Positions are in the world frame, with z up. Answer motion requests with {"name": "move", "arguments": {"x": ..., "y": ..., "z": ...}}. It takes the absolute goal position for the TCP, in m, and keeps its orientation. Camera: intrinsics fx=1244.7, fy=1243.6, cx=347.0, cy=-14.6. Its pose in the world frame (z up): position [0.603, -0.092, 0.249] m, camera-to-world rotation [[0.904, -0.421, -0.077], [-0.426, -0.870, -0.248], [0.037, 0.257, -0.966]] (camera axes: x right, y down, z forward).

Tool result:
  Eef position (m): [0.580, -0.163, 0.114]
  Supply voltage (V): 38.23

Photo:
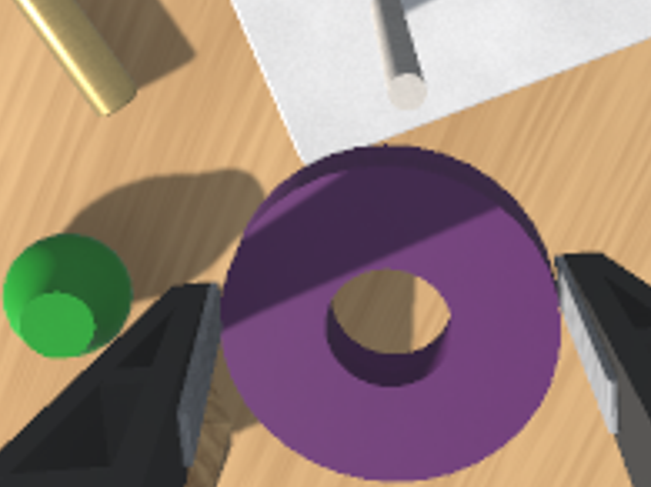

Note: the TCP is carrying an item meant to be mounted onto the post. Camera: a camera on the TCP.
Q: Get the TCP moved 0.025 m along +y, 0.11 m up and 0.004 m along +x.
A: {"name": "move", "arguments": {"x": 0.584, "y": -0.138, "z": 0.224}}

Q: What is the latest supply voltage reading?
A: 38.23 V

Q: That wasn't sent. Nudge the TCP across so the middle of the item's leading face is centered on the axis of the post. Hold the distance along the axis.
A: {"name": "move", "arguments": {"x": 0.590, "y": -0.154, "z": 0.114}}
